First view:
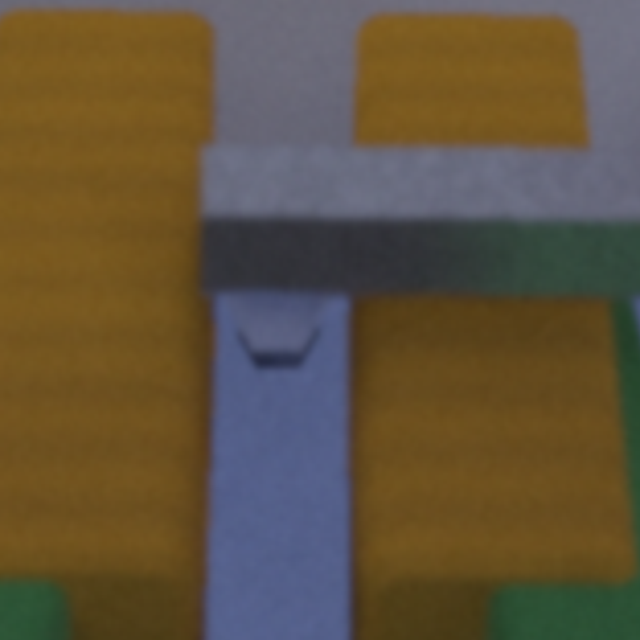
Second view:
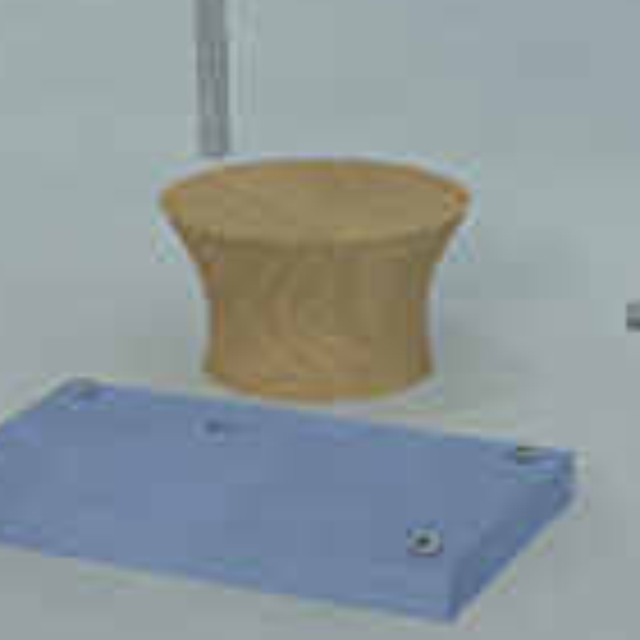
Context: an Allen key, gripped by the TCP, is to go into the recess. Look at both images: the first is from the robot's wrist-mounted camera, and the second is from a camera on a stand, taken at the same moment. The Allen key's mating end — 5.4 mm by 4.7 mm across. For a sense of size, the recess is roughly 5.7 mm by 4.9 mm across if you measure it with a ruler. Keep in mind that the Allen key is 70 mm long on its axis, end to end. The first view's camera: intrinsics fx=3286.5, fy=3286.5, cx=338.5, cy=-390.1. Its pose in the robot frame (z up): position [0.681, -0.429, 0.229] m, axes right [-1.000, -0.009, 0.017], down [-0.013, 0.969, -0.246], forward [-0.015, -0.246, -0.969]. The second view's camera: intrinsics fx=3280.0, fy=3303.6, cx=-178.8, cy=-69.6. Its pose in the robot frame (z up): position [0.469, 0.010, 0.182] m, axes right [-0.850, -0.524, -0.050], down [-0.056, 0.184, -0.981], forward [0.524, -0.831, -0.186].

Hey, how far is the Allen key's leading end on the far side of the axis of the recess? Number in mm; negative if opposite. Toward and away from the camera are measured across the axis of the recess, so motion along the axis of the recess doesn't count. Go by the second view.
0
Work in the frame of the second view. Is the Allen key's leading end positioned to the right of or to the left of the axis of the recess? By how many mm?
0 mm
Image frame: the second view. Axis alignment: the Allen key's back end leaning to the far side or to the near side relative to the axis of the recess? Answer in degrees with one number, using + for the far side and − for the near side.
0
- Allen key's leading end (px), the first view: (277,305)
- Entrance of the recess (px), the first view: (278,331)
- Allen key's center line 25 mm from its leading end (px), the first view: (279,282)
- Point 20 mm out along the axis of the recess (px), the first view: (277,320)
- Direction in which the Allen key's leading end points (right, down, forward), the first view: [-0.02, 0.25, 0.97]
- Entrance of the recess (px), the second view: (221,426)
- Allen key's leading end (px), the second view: (214,155)
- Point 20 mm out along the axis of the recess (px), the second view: (218,302)
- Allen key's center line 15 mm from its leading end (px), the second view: (211,59)
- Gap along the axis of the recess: 44 mm
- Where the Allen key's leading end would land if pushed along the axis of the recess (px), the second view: (221,426)
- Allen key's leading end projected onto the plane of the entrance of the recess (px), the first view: (278,332)
